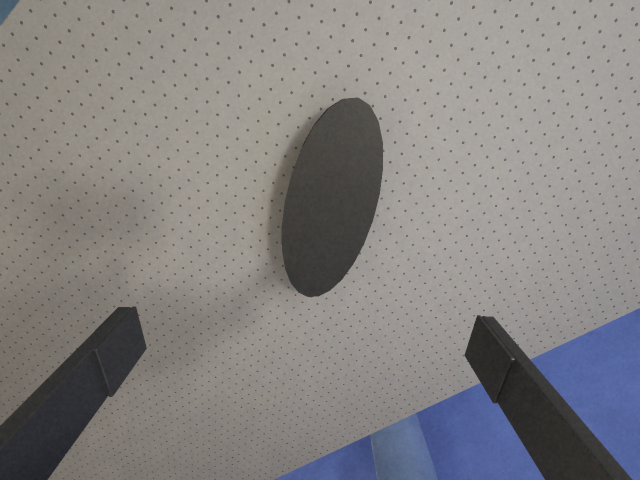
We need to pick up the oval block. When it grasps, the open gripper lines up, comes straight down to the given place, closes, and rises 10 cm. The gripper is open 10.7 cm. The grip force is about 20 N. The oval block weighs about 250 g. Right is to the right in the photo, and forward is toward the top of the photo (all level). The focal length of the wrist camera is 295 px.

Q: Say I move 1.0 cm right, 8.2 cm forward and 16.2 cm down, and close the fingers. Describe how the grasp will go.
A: A finger catches its edge, and pushes it aside.
